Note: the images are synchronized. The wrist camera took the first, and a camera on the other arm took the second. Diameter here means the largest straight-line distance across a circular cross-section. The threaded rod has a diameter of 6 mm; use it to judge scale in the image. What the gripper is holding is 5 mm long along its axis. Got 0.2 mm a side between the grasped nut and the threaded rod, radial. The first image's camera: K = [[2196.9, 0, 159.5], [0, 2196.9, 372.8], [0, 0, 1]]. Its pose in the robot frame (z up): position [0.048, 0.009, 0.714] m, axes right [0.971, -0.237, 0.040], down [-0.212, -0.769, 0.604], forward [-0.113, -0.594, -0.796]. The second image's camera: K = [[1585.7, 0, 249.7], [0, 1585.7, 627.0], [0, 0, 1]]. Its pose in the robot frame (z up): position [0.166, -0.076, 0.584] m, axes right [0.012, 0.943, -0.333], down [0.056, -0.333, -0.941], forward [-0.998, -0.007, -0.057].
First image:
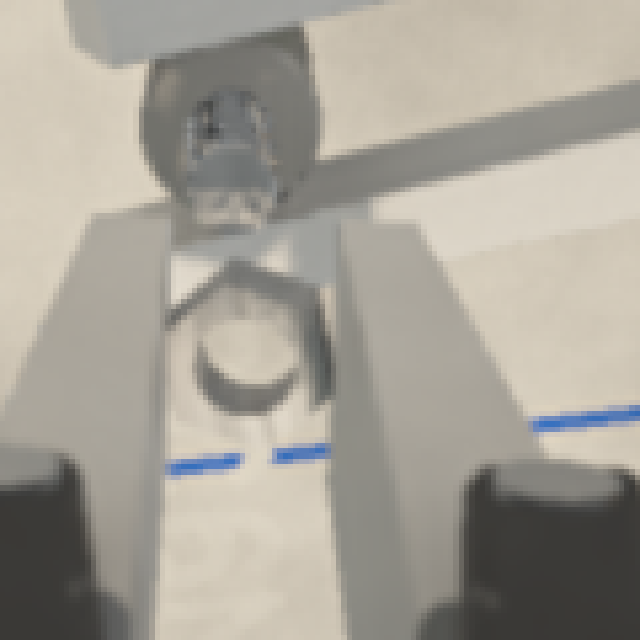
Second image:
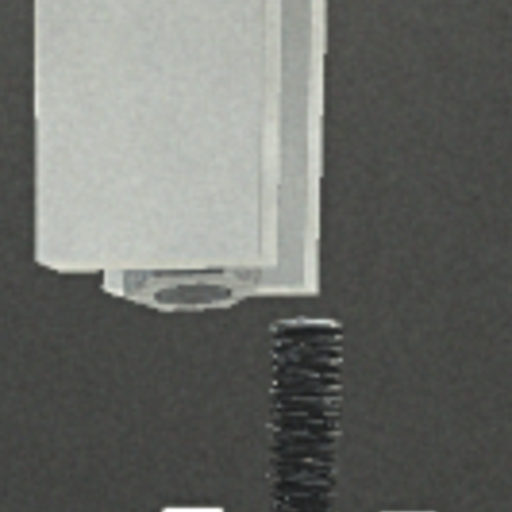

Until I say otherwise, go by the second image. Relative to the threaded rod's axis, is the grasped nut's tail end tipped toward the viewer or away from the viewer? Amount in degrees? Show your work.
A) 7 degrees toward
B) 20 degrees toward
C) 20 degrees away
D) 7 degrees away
Leading end at [193, 294]
10 mm back along its center line: [186, 171]
If it were straight, that would be at [195, 167]
The difference has a component of 3.5 px away from the viewer
At about 2.73 px/mm, that's 3.5 / 2.73 = 1.3 mm
Its tail end leans asin(1.3 / 10) = 7° that way, so its leading end points toward the viewer
=> D
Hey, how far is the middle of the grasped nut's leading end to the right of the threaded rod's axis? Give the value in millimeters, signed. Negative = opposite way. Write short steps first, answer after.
Leading end at [193, 294], threaded rod at [307, 322]
Gap along the axis ≈ 2.1 mm
Pushed straight on, it lands at [192, 321]
Its miss has a component of 114.5 px to the left
Scale that way ≈ 12.56 px/mm
Offset = 114.5 / 12.56 = 9.1 mm
=> -9.1
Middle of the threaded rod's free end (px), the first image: [230, 189]
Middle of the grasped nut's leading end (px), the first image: [252, 337]
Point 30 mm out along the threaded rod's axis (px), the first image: [232, 317]
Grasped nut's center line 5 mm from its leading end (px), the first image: [244, 368]
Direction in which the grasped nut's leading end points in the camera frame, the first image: [0.14, -0.39, 0.91]
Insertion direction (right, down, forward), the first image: [0.03, -0.29, 0.96]
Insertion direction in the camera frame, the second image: [-0.02, 1.00, 0.07]
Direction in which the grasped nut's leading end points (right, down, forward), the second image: [0.06, 1.00, -0.06]
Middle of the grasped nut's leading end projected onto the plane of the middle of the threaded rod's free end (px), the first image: [252, 328]
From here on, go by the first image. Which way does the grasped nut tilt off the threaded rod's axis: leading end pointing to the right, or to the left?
Right
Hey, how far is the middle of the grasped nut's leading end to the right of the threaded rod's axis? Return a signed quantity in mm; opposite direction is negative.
1.5
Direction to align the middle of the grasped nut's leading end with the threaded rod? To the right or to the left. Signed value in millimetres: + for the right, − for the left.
-1.5
